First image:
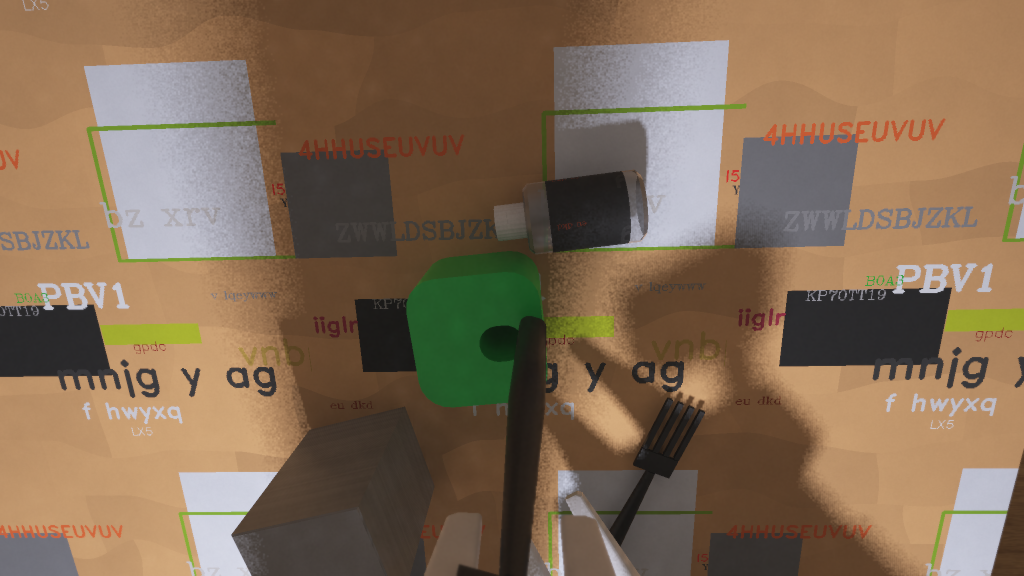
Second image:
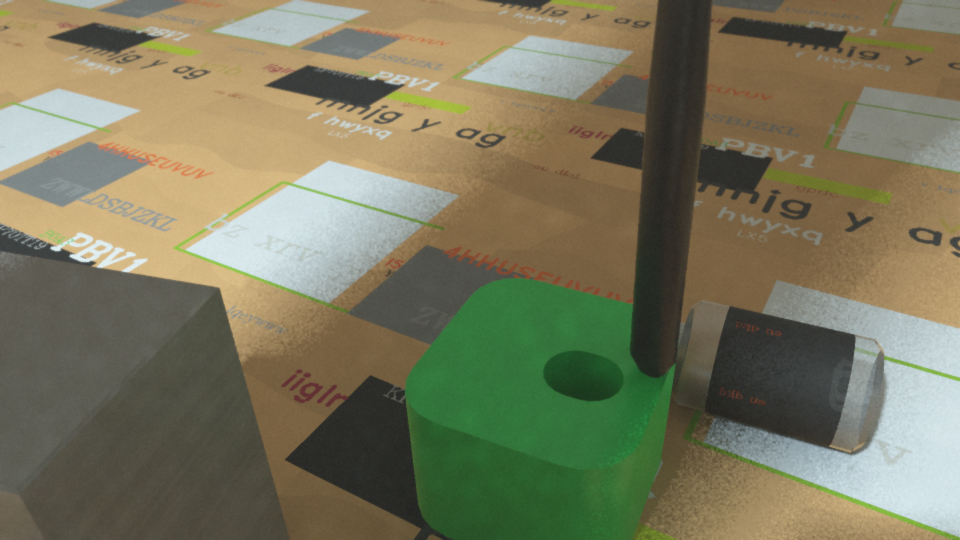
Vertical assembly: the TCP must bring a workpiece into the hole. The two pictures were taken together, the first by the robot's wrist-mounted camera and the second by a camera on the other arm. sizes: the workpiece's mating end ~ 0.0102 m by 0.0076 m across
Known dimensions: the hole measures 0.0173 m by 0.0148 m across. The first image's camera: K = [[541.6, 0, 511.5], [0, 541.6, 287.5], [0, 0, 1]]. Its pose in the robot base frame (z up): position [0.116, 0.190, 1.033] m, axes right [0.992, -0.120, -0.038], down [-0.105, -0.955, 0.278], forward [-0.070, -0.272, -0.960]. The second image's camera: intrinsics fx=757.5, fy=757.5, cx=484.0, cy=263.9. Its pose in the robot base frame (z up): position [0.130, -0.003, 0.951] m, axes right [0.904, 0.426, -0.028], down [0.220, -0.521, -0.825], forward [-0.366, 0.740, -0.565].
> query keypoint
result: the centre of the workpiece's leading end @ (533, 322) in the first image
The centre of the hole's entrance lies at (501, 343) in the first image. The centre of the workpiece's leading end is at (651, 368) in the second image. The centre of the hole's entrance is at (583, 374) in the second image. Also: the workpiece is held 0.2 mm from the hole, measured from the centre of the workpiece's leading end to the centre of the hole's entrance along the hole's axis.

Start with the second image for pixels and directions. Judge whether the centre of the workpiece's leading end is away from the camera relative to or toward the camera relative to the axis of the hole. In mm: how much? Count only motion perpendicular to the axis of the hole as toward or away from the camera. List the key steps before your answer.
The second image: leading end at (651, 368), hole at (583, 374)
The first image: leading end at (533, 322), hole at (501, 343)
Let g be the gap along the axis, d the offset away from the second image's camera, and s the offset to the right in the second image
s ≈ 14.2 mm
In the second image it looks 2.4 mm out along the axis: 0.74 g + 0.68 d - 0.04 s = 2.4
In the first image it looks -9.6 mm out along the axis: 0.38 g - 0.81 d - 0.44 s = -9.6
Solving: g = 0.1 mm, d = 4.2 mm
=> Away, 4.2 mm

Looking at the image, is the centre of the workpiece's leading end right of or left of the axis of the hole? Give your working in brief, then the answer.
Leading end at (651, 368), hole at (583, 374)
Gap along the axis ≈ 0.2 mm
Pushed straight in, it lands at (651, 369)
Its miss has a component of 67.4 px right
Scale that way ≈ 4.75 px/mm
Offset = 67.4 / 4.75 = 14.2 mm
=> Right

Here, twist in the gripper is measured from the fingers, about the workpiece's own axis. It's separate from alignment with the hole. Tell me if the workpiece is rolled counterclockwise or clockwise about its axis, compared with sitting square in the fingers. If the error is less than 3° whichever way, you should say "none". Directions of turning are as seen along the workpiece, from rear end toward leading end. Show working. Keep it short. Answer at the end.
Across its leading end, its midline runs from (640, 362) to (663, 375)
Square in the fingers, that would run from (638, 364) to (664, 373)
So it's rolled about 15° clockwise
=> Clockwise

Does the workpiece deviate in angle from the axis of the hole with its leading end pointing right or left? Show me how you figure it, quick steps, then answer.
Leading end at (651, 368)
50 mm back along its center line: (670, 157)
If it were straight, that would be at (678, 158)
The difference has a component of 8.1 px left
At about 5.79 px/mm, that's 8.1 / 5.79 = 1.4 mm
Its rear end leans asin(1.4 / 50) = 2° that way, so its leading end points right
=> Right

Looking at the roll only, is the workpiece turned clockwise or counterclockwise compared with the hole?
Clockwise

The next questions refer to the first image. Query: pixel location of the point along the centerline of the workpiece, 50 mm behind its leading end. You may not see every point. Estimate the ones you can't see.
(528, 382)

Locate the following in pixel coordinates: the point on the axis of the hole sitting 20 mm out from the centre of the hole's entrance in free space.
(498, 365)

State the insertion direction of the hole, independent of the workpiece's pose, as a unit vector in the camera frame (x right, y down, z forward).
[0.04, -0.28, 0.96]

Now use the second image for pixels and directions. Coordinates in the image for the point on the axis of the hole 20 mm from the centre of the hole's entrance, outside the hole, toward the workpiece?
(587, 300)

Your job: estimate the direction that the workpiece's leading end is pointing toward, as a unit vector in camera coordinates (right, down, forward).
[0.06, 0.83, 0.56]

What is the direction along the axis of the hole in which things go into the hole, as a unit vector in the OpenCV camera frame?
[0.03, 0.82, 0.57]

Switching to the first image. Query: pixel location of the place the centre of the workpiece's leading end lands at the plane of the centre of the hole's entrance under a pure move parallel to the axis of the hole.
(533, 322)

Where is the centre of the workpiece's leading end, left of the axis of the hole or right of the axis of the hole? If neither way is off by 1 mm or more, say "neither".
Right

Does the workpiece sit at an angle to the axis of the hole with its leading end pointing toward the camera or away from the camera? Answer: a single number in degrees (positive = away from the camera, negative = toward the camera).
-1

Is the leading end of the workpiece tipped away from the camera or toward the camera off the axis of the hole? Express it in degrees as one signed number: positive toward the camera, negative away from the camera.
1

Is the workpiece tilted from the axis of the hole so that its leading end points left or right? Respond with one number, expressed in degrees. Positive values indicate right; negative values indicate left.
1

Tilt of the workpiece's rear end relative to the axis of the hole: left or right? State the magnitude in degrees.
Left, 1°
